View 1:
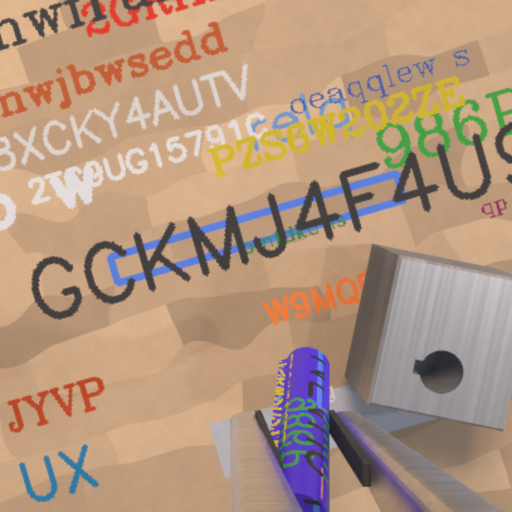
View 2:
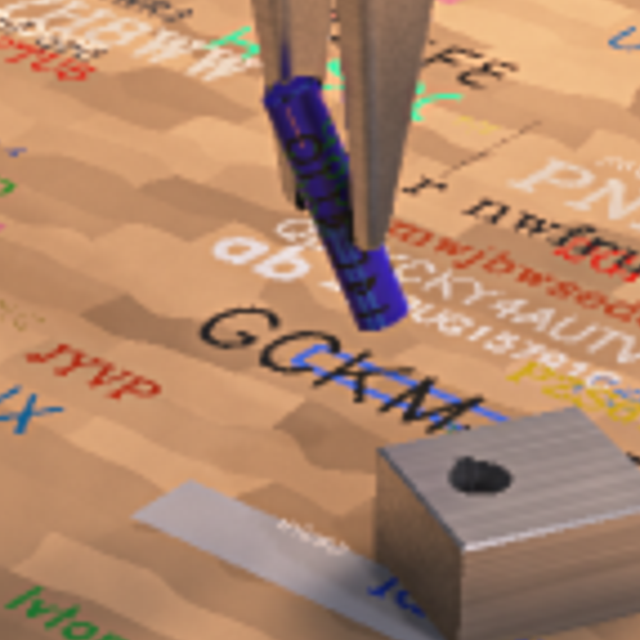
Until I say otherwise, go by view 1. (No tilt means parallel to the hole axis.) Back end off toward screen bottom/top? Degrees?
Toward screen bottom, 16°

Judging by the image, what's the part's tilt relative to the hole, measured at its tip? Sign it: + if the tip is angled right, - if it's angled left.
14°

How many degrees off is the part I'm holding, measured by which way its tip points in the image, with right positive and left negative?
14°

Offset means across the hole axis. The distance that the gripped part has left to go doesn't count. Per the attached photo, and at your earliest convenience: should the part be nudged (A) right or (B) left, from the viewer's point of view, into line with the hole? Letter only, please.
A

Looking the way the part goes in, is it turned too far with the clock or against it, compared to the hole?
Against it

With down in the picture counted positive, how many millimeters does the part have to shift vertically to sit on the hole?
6 mm

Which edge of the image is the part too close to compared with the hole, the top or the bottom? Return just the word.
top
